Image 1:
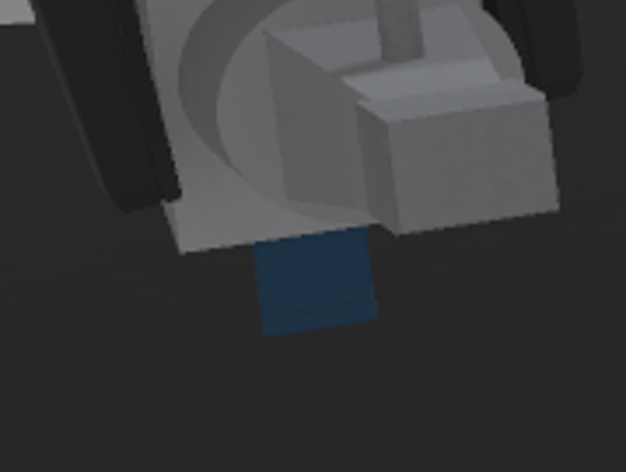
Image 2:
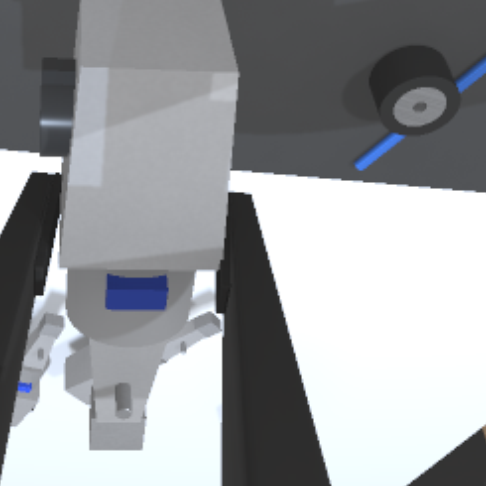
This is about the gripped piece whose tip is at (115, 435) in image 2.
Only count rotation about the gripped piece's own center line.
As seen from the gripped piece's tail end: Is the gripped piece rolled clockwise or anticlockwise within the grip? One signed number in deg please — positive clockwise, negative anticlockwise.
-7
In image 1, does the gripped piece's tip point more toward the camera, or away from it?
Toward
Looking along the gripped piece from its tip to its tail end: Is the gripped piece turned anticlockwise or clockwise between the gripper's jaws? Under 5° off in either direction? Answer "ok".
Clockwise
